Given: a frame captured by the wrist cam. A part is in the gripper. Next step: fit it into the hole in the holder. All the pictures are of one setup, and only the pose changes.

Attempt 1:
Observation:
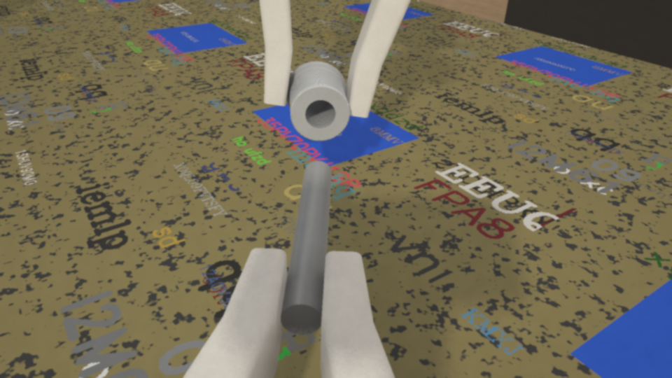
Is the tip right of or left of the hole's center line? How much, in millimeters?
left, 4.0 mm
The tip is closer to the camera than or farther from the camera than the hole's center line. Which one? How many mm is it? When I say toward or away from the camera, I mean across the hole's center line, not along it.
farther, 9.3 mm
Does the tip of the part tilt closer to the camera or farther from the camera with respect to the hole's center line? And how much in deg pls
farther, 1.5 degrees

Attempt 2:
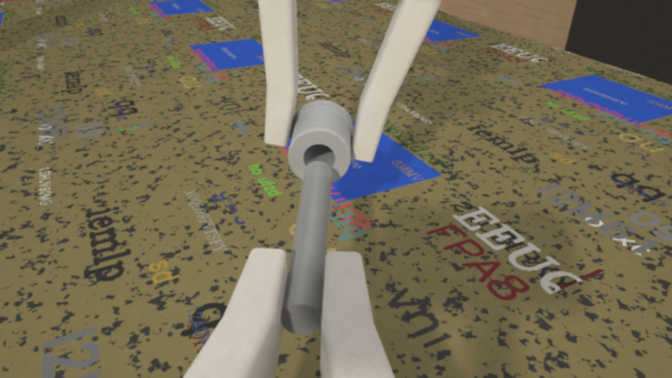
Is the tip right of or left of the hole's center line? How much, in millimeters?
right, 0.2 mm
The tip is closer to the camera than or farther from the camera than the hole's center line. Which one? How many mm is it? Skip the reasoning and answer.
0.0 mm
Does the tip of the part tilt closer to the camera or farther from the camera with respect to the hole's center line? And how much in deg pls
0.0 degrees

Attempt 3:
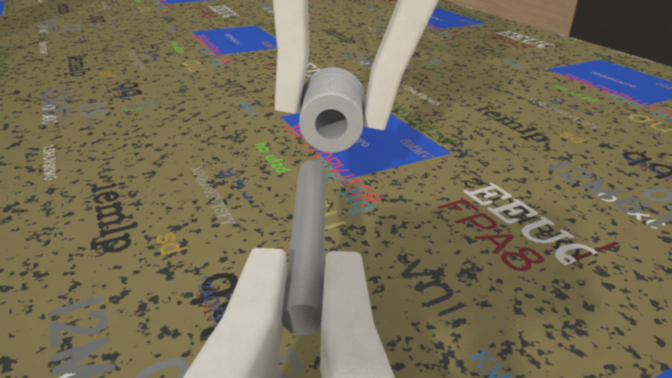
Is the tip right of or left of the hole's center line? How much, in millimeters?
left, 4.7 mm
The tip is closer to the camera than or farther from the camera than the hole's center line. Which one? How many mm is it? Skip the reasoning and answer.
farther, 12.4 mm

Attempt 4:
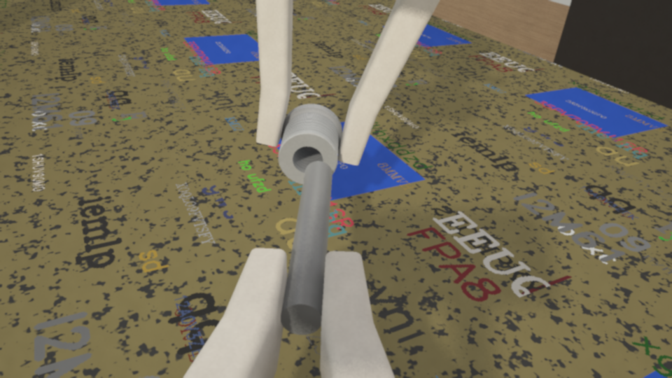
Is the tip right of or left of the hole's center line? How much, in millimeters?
right, 4.4 mm
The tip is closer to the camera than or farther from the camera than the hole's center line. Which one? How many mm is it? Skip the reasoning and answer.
closer, 5.4 mm
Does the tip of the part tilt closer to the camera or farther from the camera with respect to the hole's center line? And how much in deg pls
farther, 0.5 degrees

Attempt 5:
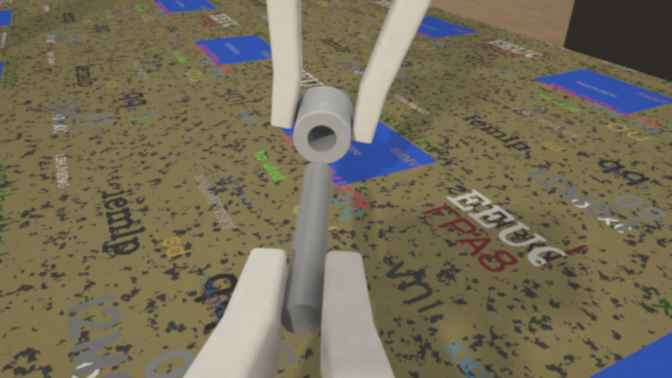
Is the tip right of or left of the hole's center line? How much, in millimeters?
0.0 mm
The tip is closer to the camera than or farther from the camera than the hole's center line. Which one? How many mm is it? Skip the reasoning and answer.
0.0 mm
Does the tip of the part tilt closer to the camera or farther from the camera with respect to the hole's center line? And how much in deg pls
0.0 degrees

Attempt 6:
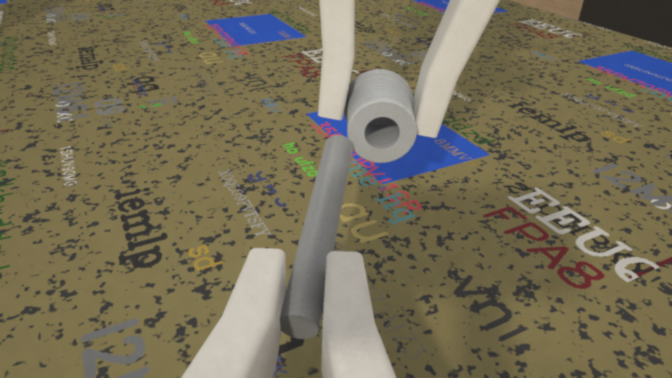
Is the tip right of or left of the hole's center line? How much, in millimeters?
left, 13.9 mm
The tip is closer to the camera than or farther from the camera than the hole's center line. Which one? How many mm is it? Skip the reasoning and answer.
farther, 3.6 mm
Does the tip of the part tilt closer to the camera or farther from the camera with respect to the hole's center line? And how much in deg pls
closer, 9.1 degrees

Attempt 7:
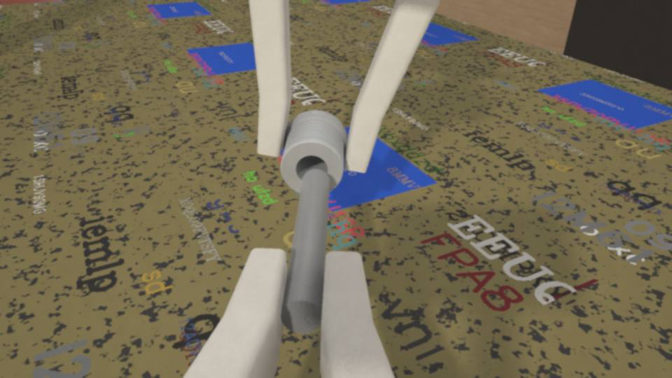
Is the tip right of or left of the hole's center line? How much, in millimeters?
right, 1.9 mm
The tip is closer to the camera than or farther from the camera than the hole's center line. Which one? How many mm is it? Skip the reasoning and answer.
closer, 0.3 mm
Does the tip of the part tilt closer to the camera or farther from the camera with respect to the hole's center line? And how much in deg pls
farther, 3.4 degrees

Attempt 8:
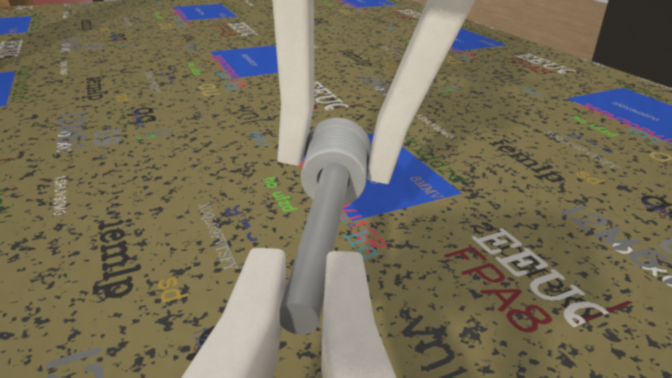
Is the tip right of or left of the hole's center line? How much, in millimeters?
right, 0.4 mm
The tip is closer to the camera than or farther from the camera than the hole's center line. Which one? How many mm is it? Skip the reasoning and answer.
closer, 2.8 mm
